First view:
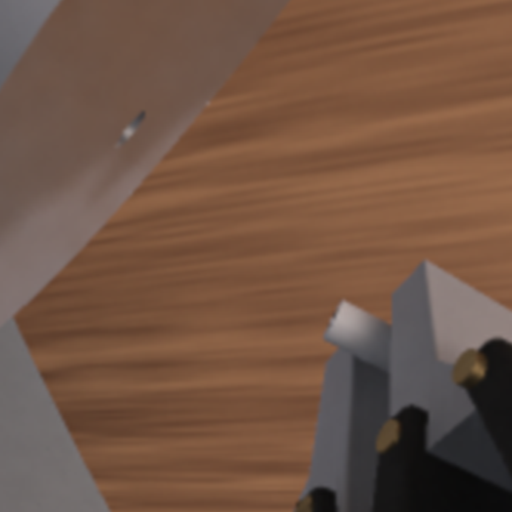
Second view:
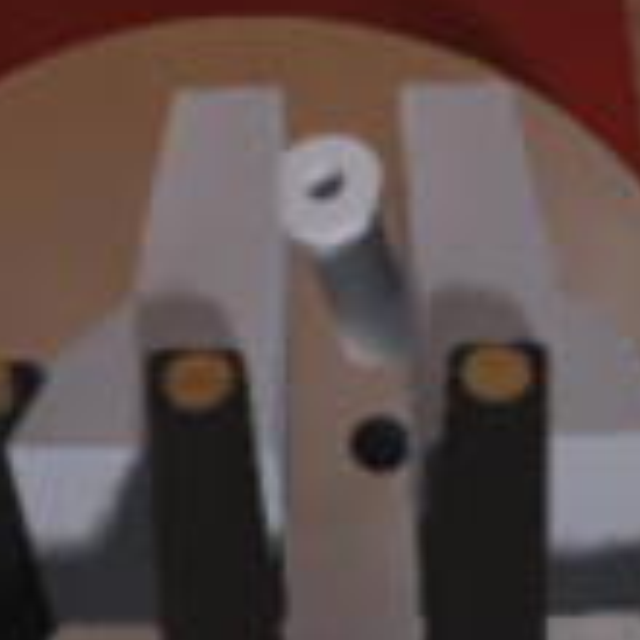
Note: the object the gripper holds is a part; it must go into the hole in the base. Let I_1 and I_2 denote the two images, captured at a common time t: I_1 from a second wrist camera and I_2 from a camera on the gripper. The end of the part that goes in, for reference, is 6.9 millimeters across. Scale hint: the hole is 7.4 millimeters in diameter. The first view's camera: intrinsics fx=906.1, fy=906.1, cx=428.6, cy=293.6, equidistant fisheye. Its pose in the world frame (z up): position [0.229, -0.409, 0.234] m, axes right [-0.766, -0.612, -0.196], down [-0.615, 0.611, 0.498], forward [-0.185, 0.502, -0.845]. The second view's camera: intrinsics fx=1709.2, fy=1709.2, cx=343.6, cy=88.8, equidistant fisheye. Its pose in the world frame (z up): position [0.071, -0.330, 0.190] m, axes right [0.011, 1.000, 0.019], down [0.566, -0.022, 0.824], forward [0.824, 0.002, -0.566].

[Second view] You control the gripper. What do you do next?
Tilt the part's tail end 11° right and 3° closer to the camera, pivoting on its tip. Move the part 7.4 mm farther from the camera. Then guide it straight in.
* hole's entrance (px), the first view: [131, 129]
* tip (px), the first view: [332, 319]
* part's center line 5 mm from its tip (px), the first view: [361, 334]
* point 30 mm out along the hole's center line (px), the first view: [274, 244]
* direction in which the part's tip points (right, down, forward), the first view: [-0.88, -0.46, -0.15]
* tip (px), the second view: [378, 333]
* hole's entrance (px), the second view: [380, 444]
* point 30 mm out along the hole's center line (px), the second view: [382, 330]
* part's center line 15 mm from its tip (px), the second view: [347, 247]
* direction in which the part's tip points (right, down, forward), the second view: [0.20, 0.61, 0.77]
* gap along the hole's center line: 44.3 mm
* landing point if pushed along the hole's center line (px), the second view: [376, 502]
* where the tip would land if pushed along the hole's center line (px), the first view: [110, 142]

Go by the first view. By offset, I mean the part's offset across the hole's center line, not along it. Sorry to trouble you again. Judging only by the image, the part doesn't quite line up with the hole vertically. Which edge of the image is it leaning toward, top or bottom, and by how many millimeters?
Bottom, 3.7 mm

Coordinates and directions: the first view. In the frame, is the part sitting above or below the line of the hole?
Below
